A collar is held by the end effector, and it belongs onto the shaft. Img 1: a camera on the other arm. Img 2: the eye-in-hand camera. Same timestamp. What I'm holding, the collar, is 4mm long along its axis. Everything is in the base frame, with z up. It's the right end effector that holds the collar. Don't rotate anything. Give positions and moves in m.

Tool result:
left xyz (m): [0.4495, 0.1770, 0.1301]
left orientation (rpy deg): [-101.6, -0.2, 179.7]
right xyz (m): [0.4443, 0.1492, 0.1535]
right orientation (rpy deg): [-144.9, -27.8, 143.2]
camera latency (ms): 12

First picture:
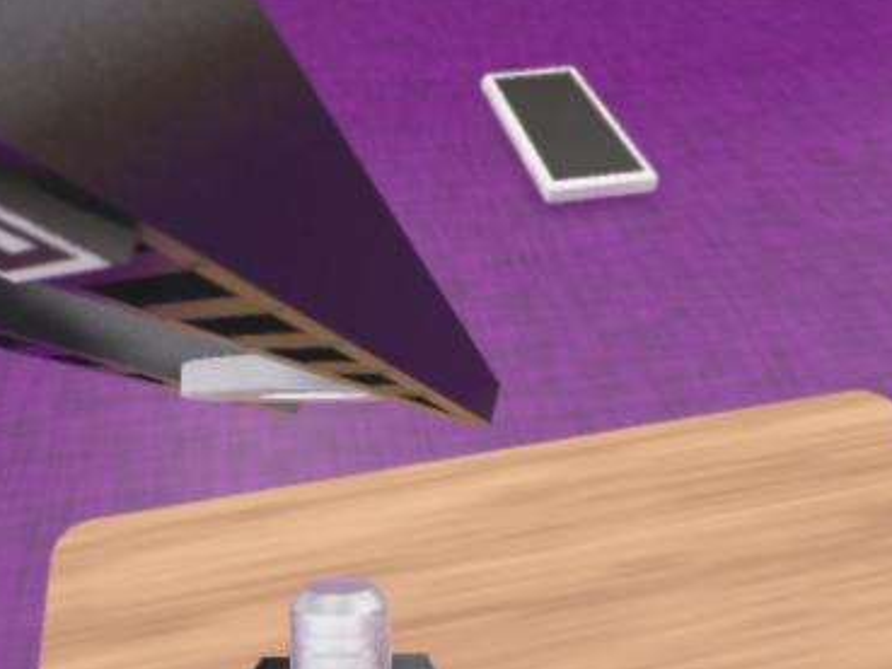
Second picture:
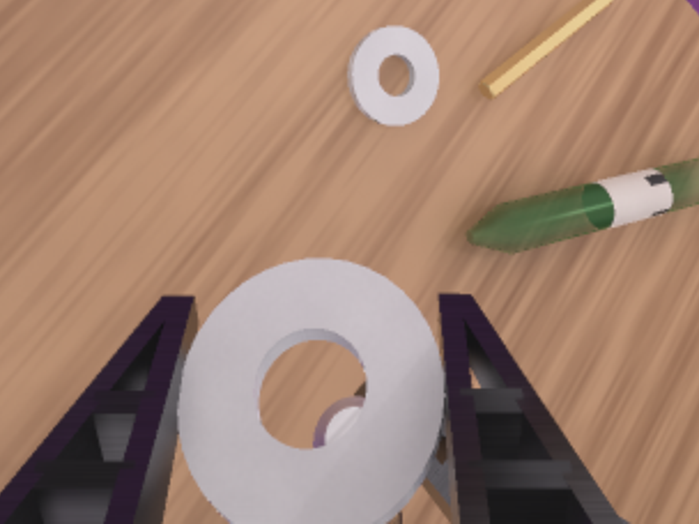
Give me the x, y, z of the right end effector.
[0.4443, 0.1492, 0.1535]

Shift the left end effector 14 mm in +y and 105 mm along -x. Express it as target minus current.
[-0.1050, 0.0140, 0.0000]
